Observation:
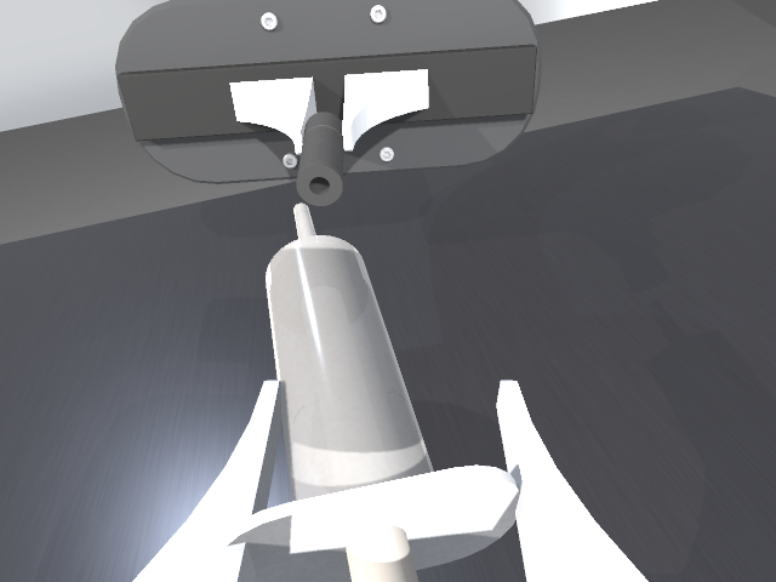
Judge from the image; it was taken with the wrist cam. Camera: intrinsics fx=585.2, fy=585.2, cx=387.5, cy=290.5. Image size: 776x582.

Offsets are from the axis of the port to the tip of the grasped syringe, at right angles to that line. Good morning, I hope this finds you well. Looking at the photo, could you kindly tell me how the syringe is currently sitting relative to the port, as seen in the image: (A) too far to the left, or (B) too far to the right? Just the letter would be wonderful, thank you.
A

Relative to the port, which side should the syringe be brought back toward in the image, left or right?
Right

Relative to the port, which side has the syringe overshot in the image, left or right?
Left

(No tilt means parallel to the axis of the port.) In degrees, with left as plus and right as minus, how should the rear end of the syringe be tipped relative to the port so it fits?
+10.6°

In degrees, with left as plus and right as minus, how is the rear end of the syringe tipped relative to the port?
-10.6°
